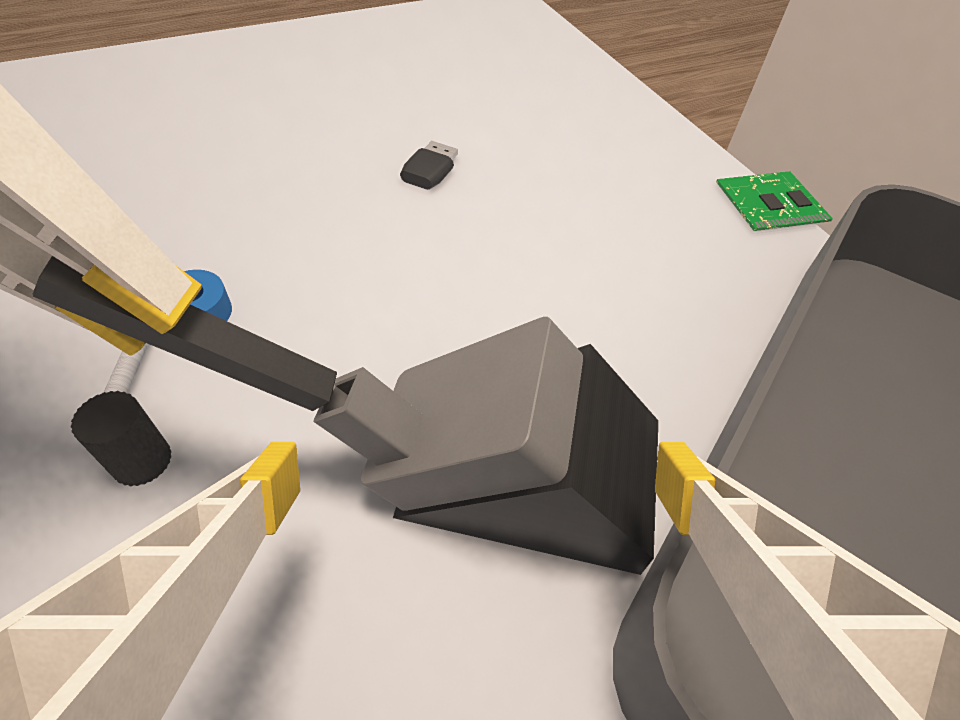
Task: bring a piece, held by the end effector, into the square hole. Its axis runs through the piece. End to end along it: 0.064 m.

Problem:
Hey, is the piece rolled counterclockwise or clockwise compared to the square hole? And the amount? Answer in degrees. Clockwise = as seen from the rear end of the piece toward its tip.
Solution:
0 deg

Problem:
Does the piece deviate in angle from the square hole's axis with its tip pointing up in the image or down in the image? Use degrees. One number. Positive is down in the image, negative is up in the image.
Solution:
-12

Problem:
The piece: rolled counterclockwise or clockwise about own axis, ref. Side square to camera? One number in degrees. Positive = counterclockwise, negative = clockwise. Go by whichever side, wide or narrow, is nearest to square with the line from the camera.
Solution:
28

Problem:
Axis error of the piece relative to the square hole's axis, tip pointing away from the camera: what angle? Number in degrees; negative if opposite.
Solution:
-1

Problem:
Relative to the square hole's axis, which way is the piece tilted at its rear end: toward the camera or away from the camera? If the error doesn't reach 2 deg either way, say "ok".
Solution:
ok
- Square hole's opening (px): (338, 394)
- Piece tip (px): (325, 392)
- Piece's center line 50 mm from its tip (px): (118, 302)
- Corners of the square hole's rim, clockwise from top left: (334, 385), (355, 376), (343, 404), (321, 412)
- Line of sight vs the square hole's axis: 67 deg
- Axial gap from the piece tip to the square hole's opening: 0.22 cm
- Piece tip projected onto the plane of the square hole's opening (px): (332, 396)
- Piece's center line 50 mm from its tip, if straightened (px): (147, 261)
